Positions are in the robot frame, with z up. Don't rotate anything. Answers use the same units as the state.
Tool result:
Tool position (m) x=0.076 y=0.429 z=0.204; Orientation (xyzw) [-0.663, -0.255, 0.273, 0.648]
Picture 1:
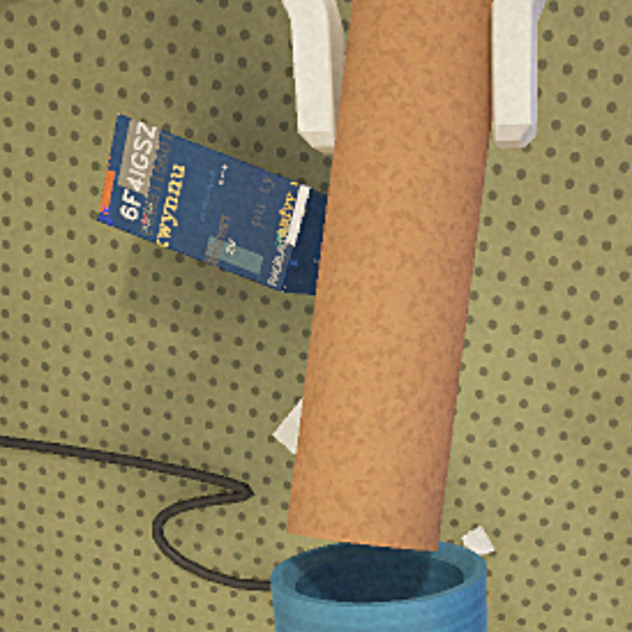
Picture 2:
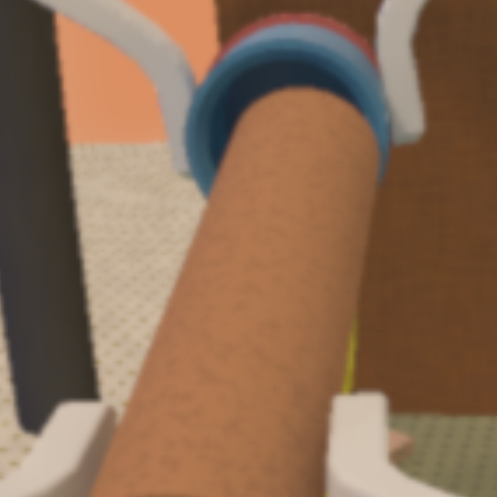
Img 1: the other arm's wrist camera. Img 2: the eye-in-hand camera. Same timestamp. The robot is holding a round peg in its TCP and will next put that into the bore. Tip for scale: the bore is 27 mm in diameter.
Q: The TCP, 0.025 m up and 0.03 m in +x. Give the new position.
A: x=0.106 y=0.429 z=0.229
